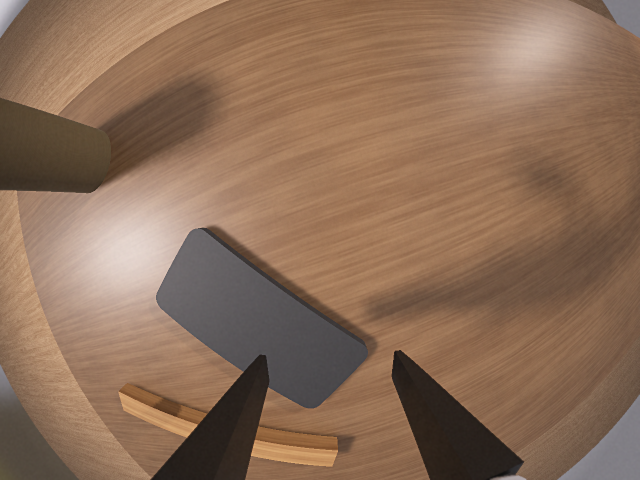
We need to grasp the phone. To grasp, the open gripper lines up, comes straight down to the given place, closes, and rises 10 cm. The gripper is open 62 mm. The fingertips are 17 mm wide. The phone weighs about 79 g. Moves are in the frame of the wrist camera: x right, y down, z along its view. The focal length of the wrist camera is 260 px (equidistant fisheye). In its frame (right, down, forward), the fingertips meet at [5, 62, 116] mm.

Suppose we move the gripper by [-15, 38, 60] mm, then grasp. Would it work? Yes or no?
No

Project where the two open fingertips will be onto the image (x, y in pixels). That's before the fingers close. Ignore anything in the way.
[265, 373] and [347, 373]

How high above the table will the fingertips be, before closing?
5 mm

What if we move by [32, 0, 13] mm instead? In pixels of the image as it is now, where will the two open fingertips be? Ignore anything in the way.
[332, 358] and [440, 348]
